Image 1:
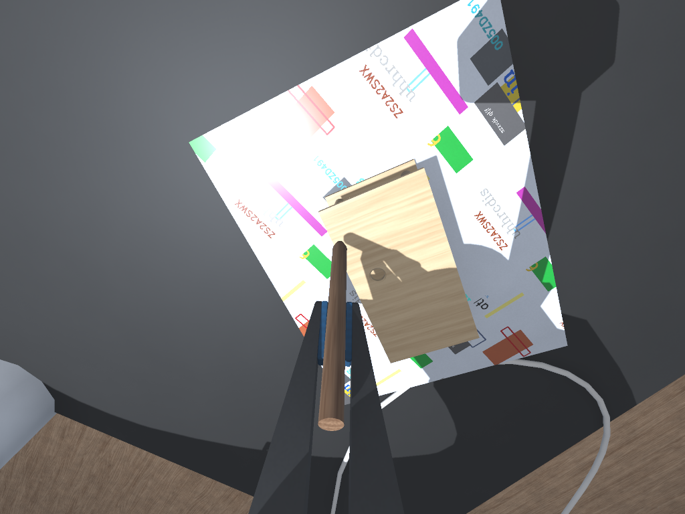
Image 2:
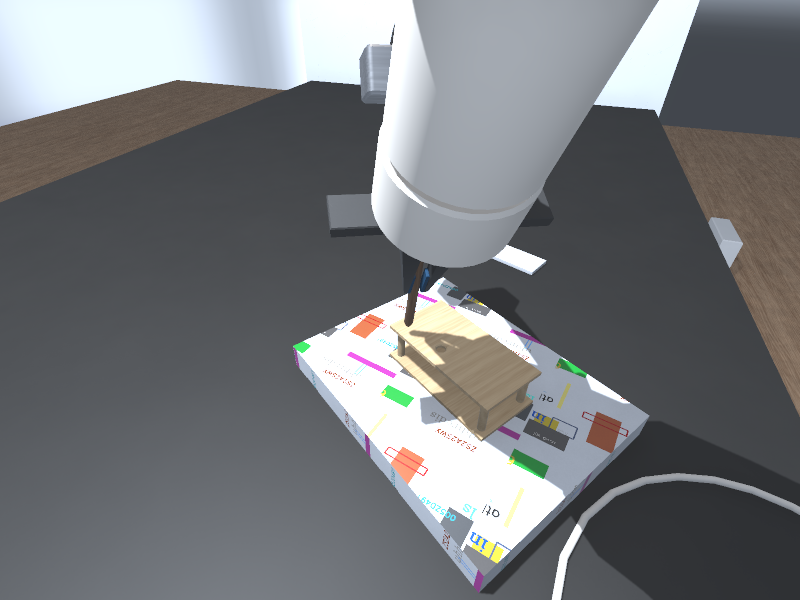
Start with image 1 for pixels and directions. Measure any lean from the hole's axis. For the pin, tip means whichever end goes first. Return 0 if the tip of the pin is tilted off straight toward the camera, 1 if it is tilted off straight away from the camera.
0
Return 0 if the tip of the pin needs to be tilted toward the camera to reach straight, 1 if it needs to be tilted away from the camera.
1
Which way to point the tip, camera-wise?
Away from the camera.
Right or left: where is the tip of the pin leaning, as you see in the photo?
left
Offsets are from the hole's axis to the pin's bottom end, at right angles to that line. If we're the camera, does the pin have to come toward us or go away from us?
away from us
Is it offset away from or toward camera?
Toward
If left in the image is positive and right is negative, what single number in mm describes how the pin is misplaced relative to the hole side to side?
+16 mm
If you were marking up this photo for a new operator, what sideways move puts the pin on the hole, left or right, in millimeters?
Right, 16 mm
